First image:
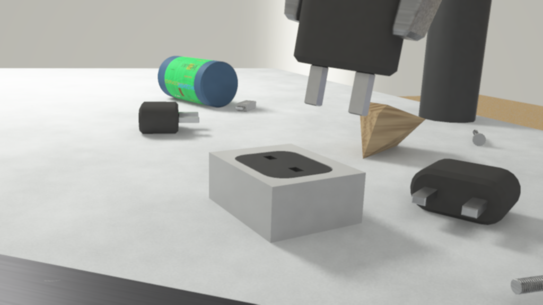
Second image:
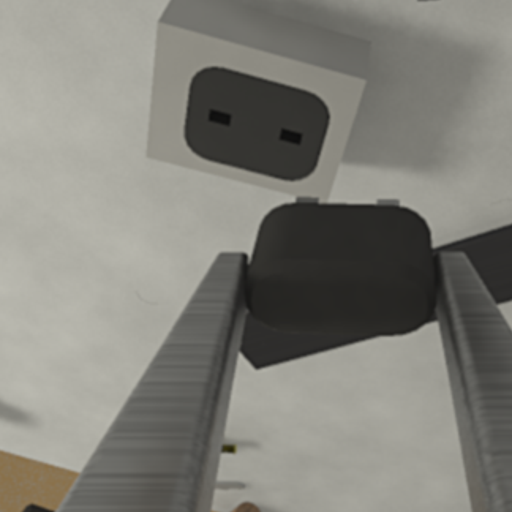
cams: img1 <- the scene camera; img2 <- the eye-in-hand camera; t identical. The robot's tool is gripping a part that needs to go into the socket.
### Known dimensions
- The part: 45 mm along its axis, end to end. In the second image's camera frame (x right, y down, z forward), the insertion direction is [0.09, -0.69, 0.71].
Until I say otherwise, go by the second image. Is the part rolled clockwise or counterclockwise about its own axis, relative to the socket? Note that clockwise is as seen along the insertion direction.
counterclockwise

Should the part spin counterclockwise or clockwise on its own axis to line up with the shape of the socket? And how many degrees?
clockwise, 15 degrees

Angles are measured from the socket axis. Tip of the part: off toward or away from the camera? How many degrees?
Away, 9°

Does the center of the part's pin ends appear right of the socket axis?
yes
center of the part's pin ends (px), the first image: (334, 109)
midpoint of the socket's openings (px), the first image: (282, 163)
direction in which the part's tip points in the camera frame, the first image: [-0.16, 0.97, 0.16]
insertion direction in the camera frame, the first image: [-0.03, 0.97, 0.24]
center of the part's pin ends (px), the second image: (347, 203)
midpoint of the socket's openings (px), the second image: (255, 127)
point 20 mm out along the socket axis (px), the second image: (243, 166)
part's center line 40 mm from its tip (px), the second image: (340, 290)
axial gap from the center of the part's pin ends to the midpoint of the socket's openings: 29.1 mm
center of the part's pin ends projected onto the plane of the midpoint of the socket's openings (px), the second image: (355, 143)
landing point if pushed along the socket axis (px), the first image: (329, 180)
